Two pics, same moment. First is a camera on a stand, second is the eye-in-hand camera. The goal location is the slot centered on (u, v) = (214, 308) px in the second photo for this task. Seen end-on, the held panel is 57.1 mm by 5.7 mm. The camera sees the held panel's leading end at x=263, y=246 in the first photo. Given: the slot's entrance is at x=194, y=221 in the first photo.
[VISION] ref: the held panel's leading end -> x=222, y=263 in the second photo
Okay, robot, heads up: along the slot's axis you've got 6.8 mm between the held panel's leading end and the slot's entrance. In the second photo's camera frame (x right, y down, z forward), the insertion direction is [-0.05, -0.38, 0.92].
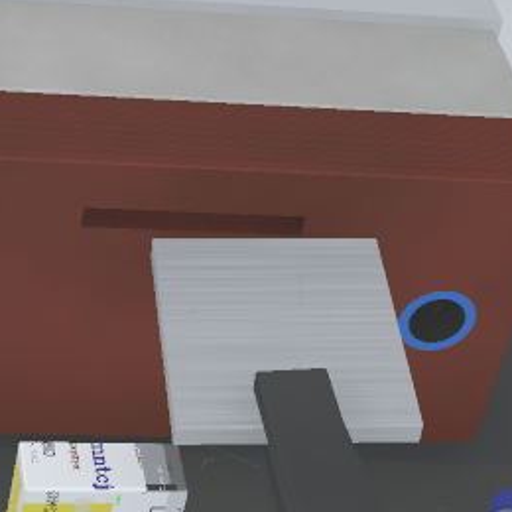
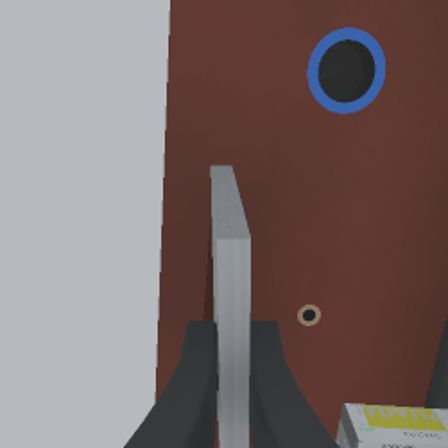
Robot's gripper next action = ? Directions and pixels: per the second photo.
Swing the held panel's back end 2° left and 3° toward the camera, pivoting on its leading end. Twist it 5° clockwise, as seen from its back end. Move the held panel 2.3 mm left and 17.2 mm away from the camera. Then guide it straight in.
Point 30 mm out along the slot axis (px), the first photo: x=212, y=301
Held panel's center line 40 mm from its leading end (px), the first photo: x=284, y=361
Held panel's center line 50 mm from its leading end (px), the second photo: x=231, y=348
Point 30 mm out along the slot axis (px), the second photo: x=212, y=351
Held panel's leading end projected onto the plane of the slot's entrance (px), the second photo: x=222, y=256
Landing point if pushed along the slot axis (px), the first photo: x=258, y=228
